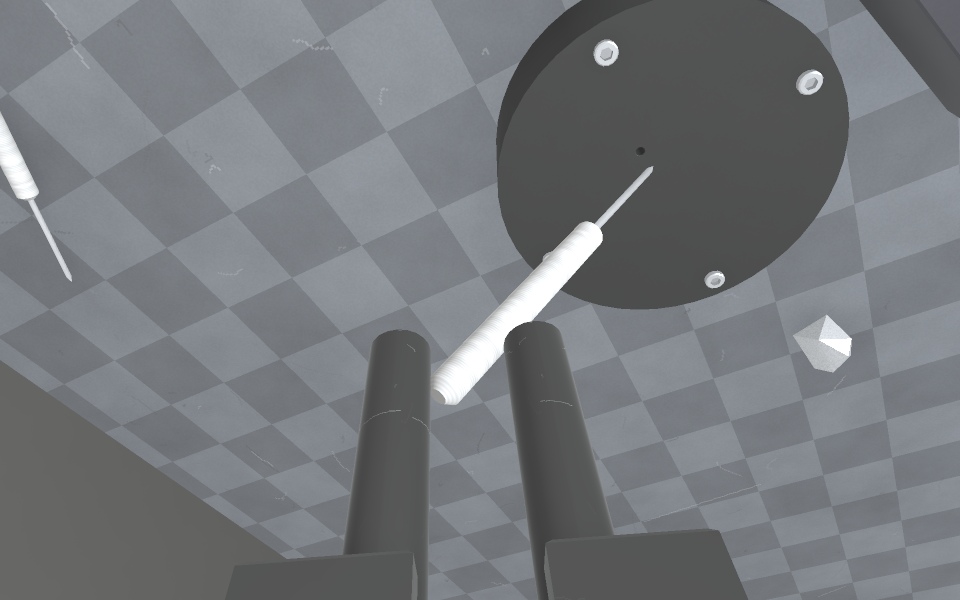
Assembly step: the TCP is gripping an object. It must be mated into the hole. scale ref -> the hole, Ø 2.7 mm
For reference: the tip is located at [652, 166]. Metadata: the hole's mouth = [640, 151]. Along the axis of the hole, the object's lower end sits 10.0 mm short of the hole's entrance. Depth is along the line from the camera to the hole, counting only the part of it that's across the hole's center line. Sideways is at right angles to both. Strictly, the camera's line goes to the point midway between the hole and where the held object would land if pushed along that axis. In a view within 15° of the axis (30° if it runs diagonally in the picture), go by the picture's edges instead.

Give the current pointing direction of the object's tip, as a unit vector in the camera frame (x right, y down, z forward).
[0.57, -0.55, 0.61]

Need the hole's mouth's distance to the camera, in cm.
19.4 cm

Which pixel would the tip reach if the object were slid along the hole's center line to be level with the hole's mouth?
[645, 151]

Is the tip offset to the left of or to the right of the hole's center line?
right

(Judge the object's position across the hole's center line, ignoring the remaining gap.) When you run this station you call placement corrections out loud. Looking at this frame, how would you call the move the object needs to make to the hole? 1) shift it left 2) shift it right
1

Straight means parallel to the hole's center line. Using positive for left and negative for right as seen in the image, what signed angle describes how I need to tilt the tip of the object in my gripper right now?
30°

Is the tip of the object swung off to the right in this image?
Yes.
